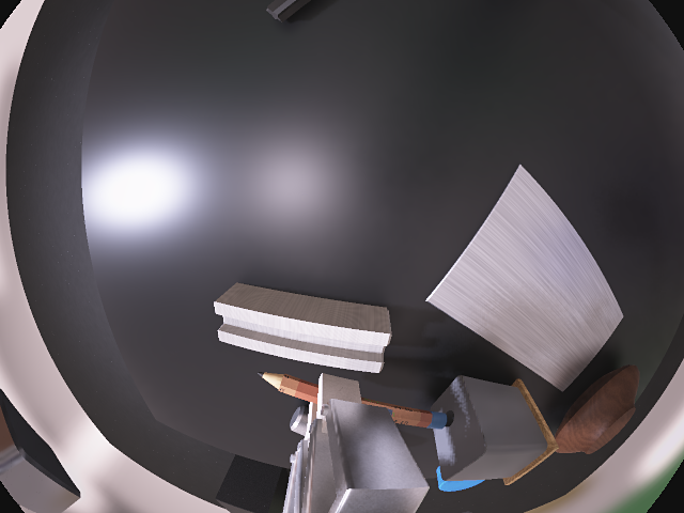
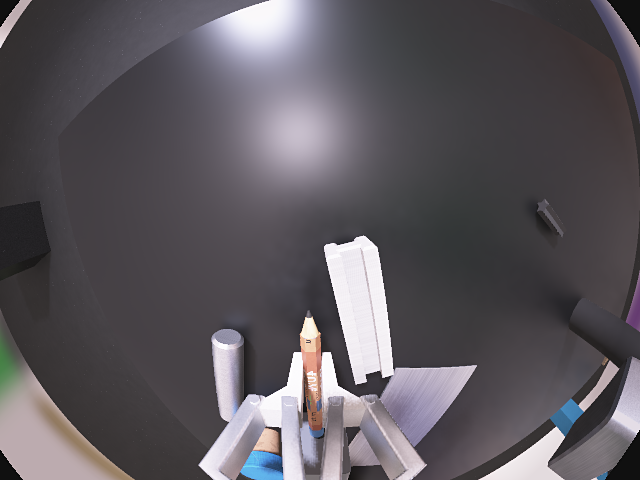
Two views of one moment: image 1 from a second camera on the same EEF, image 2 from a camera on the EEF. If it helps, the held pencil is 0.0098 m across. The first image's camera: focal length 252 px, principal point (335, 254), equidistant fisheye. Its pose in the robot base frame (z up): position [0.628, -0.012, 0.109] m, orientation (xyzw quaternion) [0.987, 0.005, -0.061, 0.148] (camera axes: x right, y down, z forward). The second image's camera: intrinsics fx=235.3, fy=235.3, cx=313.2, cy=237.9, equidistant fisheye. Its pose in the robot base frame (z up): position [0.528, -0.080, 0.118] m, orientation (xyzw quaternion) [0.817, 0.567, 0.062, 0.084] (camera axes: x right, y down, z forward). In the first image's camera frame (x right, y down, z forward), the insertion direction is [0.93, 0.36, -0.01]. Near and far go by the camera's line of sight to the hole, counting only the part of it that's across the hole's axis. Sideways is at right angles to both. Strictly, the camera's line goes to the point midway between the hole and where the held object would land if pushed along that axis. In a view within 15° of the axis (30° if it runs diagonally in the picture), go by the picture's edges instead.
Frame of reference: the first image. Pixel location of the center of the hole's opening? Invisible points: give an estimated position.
(448, 418)
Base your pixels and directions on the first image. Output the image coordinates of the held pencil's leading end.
(443, 421)
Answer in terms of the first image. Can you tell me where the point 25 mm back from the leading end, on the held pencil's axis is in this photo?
(404, 415)
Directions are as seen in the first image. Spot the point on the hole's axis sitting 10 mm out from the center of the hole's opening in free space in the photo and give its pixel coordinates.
(434, 416)
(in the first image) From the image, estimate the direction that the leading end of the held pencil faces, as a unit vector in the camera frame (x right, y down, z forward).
[0.95, 0.32, -0.02]
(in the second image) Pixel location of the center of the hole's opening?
(318, 433)
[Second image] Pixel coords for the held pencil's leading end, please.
(316, 432)
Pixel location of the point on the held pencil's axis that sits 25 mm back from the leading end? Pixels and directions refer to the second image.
(315, 414)
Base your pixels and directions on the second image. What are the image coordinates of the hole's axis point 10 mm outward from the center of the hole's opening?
(319, 426)
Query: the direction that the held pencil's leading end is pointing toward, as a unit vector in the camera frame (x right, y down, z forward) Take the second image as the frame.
[0.04, 0.98, 0.21]
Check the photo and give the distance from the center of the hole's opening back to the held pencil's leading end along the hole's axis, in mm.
3
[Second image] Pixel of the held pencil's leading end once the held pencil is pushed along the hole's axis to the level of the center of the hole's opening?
(316, 434)
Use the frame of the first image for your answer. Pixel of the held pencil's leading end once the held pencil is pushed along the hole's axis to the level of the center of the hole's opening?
(447, 421)
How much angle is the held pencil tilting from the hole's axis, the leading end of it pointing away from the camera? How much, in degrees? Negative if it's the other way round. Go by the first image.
-2
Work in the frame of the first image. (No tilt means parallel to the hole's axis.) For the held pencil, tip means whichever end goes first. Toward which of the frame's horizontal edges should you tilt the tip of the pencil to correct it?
Toward the bottom edge
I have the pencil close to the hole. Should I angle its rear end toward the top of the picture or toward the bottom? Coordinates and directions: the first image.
Top
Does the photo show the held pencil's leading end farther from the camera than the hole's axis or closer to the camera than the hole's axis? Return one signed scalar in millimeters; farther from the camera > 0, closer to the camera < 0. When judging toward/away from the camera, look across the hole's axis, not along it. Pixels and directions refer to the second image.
-1
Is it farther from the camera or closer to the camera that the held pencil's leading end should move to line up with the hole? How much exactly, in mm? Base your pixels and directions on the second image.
1 mm farther
